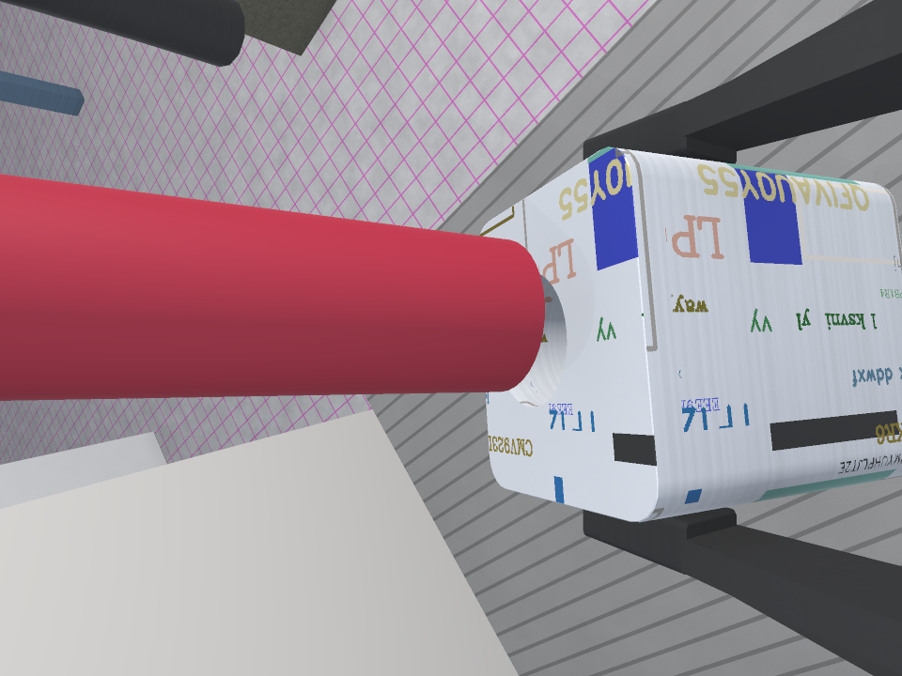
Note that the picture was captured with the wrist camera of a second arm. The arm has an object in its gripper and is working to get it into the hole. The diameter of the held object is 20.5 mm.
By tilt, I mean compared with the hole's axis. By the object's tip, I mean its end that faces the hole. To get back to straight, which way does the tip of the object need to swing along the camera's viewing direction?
Toward the camera
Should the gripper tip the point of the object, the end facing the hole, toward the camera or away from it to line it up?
Toward the camera
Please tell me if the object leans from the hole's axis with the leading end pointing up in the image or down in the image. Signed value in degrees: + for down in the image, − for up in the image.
3
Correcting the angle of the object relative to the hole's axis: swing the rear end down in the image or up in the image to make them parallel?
down
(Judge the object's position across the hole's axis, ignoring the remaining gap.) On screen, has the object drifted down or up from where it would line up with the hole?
Up
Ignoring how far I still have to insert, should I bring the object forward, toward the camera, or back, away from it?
I should bring it back.
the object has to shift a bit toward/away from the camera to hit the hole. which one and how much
away, 11.5 mm
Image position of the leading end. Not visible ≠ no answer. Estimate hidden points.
[498, 315]
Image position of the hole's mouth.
[528, 339]
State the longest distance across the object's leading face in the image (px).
152
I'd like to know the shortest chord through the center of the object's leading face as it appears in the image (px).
83
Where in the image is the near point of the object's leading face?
[544, 314]
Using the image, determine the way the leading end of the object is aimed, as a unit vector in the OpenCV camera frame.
[0.88, 0.03, 0.48]
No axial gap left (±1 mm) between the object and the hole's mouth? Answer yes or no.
no
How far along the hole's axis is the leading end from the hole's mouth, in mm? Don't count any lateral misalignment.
11.4 mm
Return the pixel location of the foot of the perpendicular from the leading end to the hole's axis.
[463, 340]
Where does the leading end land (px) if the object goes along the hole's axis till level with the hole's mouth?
[569, 315]
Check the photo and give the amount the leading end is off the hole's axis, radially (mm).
12.0
